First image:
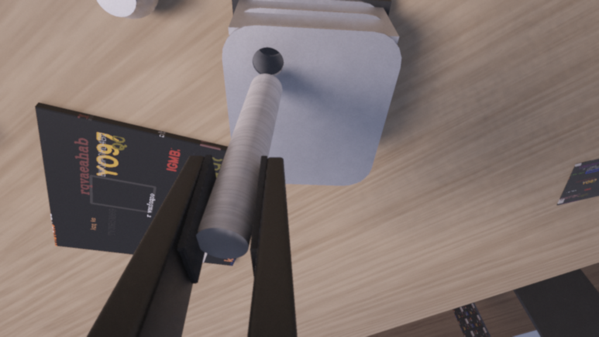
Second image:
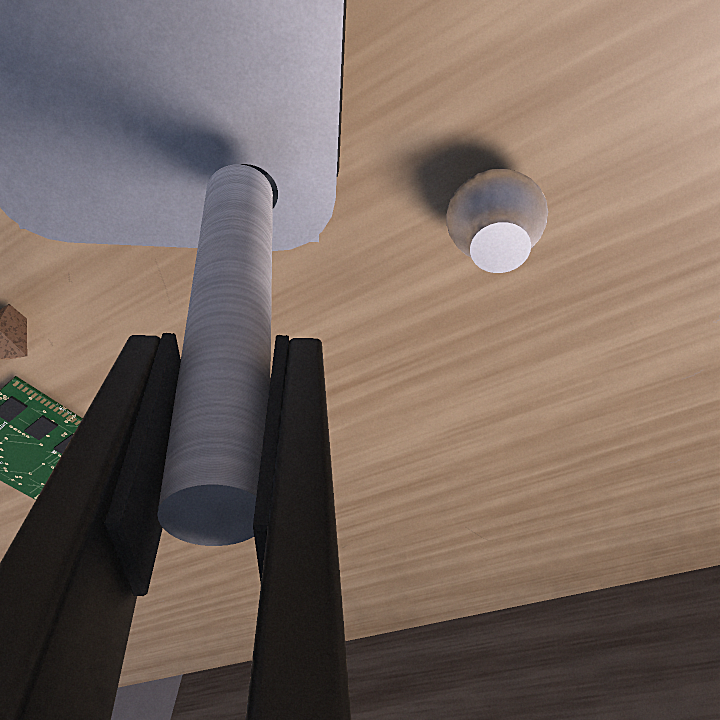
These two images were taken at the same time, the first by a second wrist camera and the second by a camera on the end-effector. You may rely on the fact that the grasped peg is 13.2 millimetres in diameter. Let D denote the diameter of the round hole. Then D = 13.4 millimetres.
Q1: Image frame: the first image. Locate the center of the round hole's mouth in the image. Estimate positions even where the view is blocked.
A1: (268, 62)
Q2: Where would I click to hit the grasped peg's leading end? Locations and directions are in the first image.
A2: (266, 88)
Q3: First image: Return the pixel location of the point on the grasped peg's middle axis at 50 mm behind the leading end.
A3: (242, 171)
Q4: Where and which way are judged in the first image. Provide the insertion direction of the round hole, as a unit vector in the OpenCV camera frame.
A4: [0.00, -0.69, 0.72]
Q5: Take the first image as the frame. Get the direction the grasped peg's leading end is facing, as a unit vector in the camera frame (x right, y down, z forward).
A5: [0.07, -0.68, 0.73]
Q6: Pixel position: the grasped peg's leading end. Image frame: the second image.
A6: (239, 194)
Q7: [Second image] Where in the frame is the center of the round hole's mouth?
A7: (247, 192)
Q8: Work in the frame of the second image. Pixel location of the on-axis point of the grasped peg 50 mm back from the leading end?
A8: (225, 367)
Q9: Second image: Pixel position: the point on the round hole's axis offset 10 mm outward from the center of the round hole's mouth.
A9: (242, 216)
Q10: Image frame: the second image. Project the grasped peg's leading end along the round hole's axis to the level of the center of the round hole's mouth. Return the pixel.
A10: (246, 167)
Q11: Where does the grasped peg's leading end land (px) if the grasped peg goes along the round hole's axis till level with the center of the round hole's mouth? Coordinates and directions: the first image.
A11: (268, 75)
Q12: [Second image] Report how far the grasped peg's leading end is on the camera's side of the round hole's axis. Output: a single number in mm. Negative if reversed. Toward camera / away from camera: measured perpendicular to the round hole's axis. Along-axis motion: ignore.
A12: 5.7
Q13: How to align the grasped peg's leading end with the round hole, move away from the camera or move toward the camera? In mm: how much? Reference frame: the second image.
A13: Away, 5.7 mm
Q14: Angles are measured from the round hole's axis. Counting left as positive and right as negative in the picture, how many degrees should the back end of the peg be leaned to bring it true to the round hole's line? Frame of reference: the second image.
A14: 4°
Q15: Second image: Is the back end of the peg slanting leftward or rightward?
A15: It slants rightward.
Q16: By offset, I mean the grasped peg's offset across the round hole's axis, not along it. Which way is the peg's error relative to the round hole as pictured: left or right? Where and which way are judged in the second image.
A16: Left
